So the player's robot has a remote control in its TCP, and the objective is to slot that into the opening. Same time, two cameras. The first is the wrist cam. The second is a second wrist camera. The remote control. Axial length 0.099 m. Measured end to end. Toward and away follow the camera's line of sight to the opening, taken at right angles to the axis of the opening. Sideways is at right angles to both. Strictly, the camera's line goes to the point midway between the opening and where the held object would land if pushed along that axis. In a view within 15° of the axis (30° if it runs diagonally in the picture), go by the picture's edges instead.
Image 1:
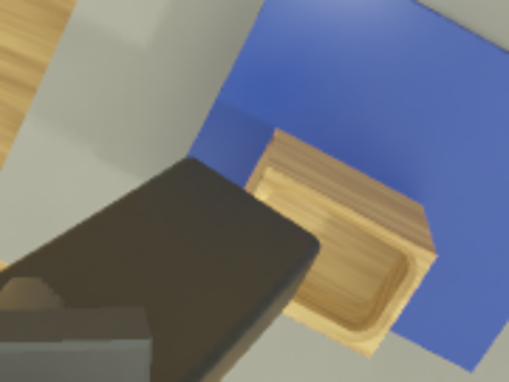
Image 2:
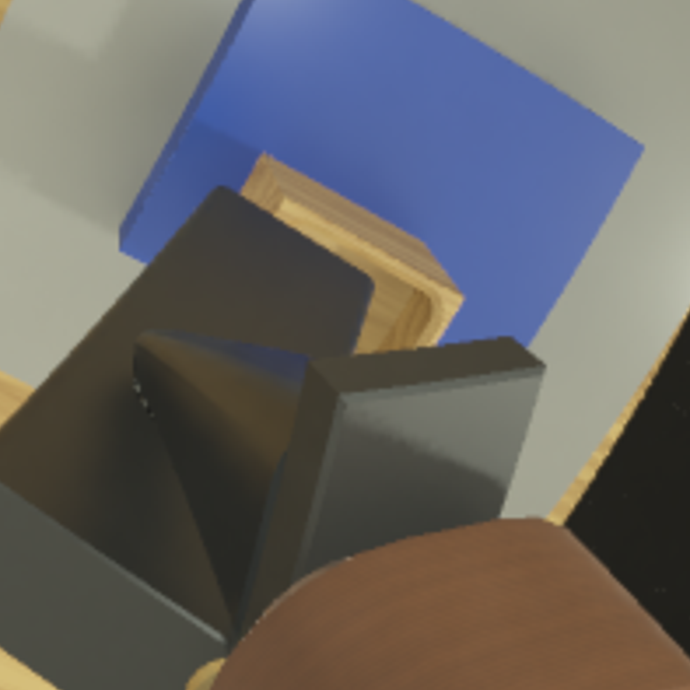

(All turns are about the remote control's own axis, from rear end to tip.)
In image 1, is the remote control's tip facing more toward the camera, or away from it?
away

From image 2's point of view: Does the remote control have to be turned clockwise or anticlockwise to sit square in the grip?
anticlockwise
